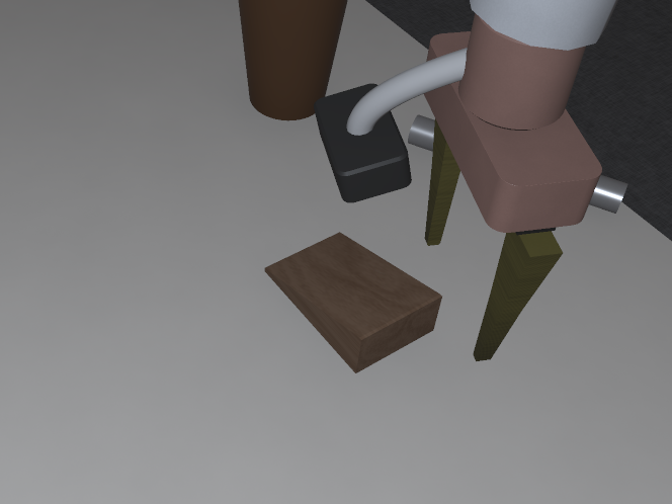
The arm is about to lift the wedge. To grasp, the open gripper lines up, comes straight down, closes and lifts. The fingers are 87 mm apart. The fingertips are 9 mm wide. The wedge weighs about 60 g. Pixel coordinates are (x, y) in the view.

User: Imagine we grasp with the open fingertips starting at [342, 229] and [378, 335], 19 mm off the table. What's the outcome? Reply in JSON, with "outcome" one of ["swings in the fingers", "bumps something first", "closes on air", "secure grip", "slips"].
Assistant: {"outcome": "bumps something first"}
